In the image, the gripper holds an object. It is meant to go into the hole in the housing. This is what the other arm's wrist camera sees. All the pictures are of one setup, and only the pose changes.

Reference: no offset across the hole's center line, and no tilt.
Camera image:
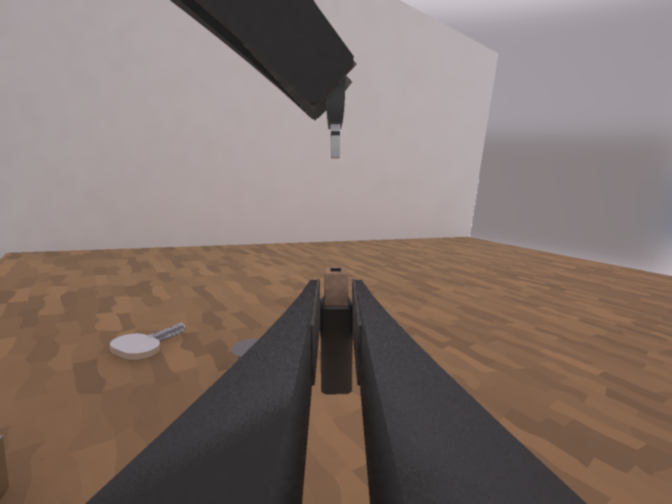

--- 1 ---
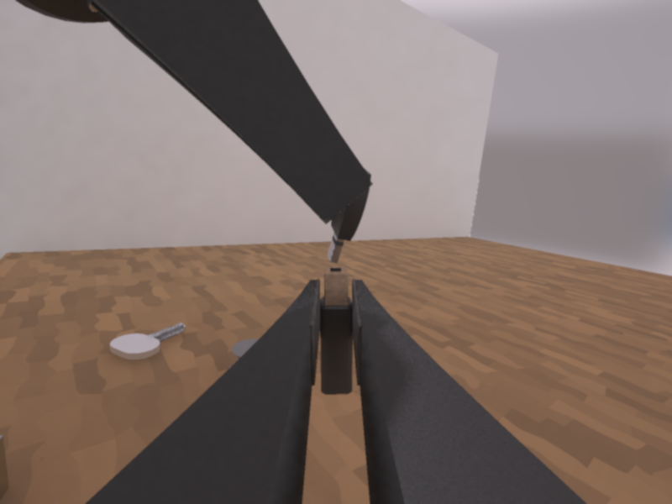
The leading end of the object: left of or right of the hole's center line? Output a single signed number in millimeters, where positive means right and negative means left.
-1.1
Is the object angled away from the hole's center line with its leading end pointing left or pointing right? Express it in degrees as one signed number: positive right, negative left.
-16
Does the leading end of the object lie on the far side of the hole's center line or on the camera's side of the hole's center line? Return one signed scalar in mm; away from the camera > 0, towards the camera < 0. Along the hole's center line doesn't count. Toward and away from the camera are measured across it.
0.6
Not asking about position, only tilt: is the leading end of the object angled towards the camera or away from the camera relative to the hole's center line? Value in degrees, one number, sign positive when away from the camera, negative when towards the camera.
15
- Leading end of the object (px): (332, 259)
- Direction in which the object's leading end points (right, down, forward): [-0.27, 0.88, 0.39]

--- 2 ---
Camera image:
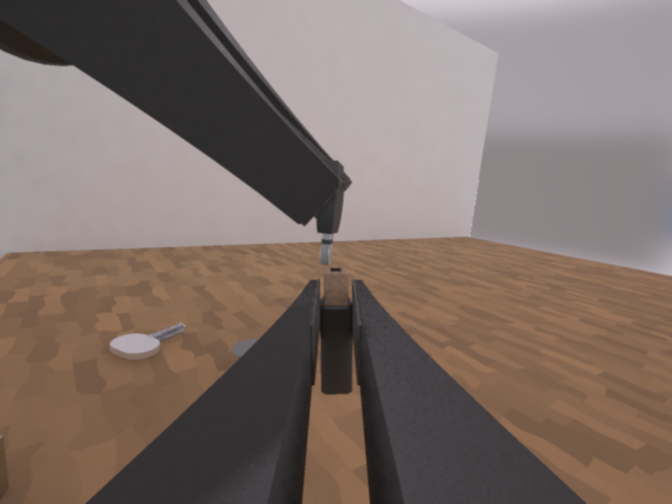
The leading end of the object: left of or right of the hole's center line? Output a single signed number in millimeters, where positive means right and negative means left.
-3.4
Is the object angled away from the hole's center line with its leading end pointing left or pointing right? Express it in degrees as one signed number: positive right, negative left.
-5
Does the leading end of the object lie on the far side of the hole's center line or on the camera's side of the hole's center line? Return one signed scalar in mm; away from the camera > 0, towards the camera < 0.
-5.7
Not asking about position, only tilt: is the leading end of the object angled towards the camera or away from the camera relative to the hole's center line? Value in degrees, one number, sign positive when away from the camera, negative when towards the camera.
-3
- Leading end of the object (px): (325, 263)
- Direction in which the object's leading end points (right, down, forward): [-0.09, 0.99, 0.11]

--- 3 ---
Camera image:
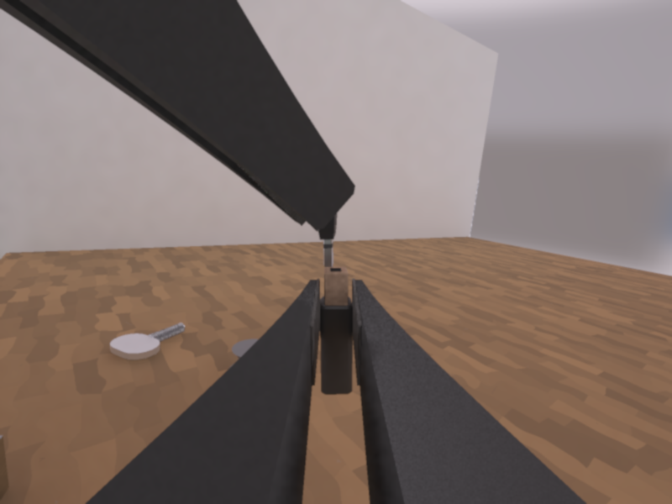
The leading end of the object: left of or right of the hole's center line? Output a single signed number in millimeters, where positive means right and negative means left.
-2.3
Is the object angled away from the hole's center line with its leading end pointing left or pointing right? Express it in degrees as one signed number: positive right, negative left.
1
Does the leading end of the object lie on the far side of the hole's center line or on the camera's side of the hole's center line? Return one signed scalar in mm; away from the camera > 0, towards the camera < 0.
0.2
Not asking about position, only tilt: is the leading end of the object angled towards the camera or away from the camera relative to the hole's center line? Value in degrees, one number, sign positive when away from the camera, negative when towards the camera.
3
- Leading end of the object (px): (328, 265)
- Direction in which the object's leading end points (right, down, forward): [0.02, 0.98, 0.21]

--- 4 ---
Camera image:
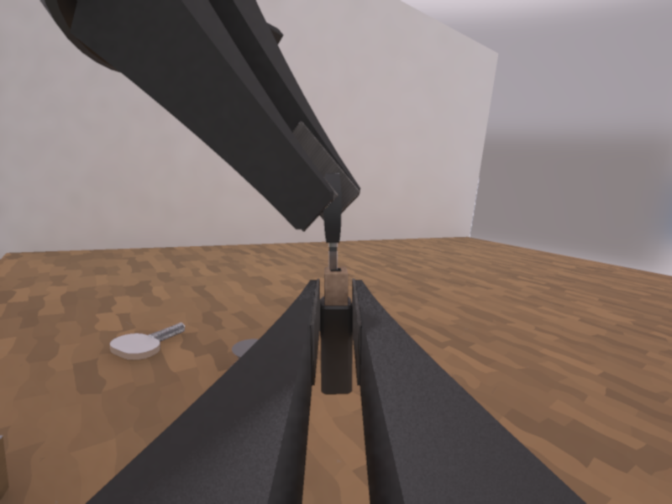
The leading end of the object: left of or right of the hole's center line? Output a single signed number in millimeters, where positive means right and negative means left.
-0.8
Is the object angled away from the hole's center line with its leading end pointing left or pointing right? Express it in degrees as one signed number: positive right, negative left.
0
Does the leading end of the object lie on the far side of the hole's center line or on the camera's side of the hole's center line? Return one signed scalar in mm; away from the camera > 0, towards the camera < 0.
1.5
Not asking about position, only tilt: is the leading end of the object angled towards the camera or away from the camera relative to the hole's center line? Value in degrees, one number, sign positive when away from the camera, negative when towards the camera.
4
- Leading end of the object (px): (333, 267)
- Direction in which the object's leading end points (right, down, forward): [0.00, 0.97, 0.23]

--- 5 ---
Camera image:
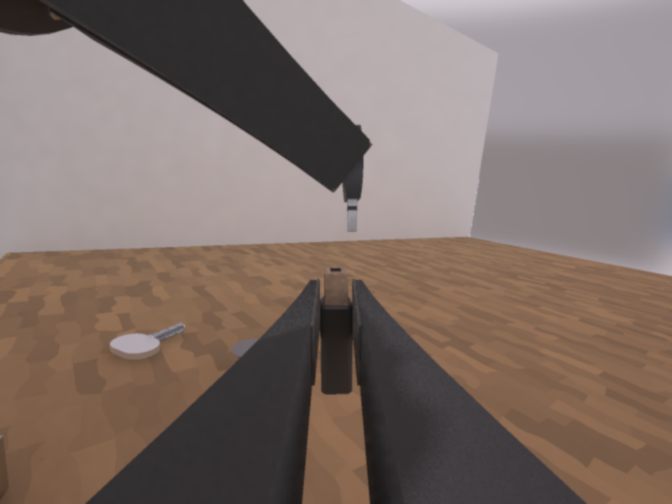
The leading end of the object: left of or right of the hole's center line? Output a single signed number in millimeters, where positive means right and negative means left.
5.2
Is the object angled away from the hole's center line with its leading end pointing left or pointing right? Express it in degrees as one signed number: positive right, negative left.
0
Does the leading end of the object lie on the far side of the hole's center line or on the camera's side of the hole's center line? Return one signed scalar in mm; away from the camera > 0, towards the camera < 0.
-5.0
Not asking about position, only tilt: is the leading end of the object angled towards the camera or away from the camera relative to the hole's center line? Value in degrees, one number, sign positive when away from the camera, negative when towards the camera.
-7
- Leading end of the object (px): (352, 231)
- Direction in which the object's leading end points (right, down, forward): [0.00, 1.00, 0.04]

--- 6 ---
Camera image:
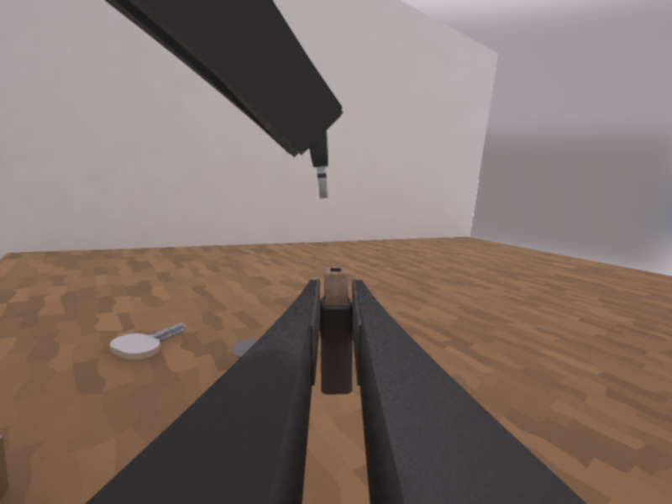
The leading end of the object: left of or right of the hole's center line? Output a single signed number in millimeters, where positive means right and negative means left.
-3.6
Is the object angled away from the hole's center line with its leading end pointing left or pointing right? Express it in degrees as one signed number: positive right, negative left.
5
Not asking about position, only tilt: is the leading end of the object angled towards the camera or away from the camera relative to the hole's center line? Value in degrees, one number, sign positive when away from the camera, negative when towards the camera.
4
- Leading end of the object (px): (324, 197)
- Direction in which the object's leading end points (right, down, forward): [0.09, 0.97, 0.23]
